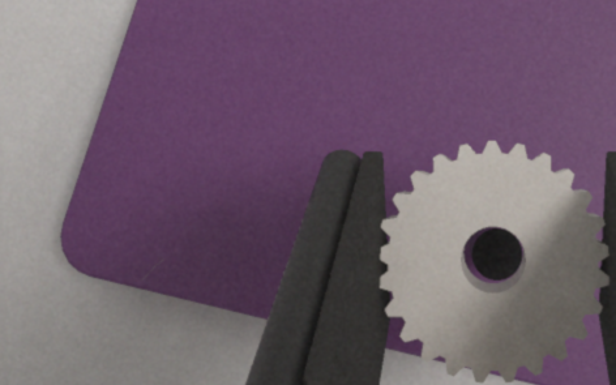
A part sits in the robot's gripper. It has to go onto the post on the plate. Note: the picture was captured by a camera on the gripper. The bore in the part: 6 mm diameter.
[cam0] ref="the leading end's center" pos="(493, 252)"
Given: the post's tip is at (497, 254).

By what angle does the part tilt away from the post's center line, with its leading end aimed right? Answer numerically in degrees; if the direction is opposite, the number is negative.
2
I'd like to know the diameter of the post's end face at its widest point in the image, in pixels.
52 px
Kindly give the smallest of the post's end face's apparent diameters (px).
50 px
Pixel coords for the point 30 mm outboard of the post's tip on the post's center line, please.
(513, 269)
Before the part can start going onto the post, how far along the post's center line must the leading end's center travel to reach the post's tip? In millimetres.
Hard to tell from nearly end-on: about 0 to 11 mm. A look from the side would help.
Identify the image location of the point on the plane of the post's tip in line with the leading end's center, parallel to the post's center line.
(491, 249)
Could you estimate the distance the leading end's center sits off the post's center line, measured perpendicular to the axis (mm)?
0.8 mm
